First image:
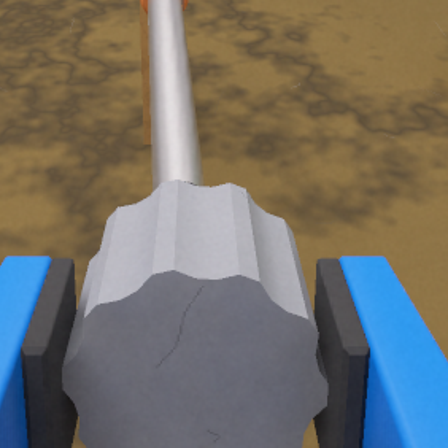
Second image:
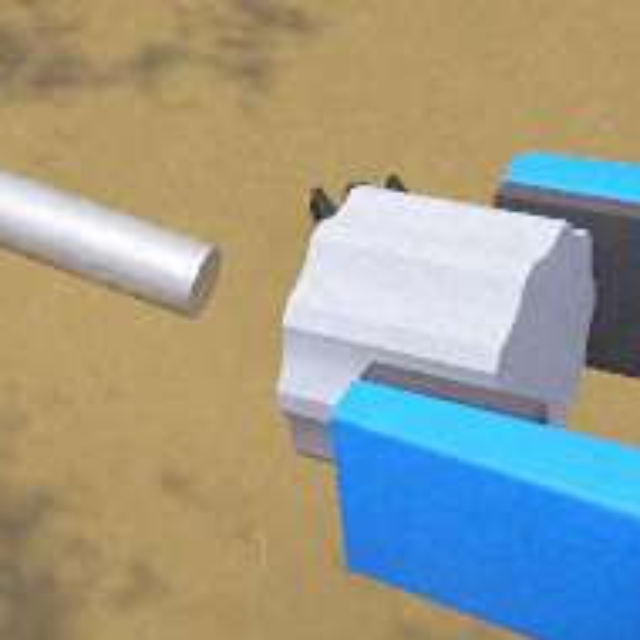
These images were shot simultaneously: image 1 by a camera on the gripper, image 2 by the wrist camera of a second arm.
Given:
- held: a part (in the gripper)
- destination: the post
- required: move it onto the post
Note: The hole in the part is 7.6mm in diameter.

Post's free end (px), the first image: [179, 202]
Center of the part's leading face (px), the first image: [195, 275]
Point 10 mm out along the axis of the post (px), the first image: [183, 255]
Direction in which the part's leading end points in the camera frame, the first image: [0.00, -0.28, 0.96]
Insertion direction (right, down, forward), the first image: [-0.07, -0.49, 0.87]
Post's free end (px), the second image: [204, 283]
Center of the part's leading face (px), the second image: [343, 324]
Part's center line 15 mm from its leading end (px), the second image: [499, 359]
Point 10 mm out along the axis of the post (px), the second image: [302, 319]
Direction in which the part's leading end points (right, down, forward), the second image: [-0.83, -0.25, 0.49]
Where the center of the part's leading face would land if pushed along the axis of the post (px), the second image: [210, 275]
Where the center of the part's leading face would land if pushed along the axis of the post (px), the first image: [188, 202]
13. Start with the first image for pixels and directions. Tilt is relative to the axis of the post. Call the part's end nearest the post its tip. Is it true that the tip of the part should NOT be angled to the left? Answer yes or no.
no
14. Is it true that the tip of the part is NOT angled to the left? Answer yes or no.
yes
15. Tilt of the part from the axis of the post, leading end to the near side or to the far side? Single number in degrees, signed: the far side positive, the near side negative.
+13
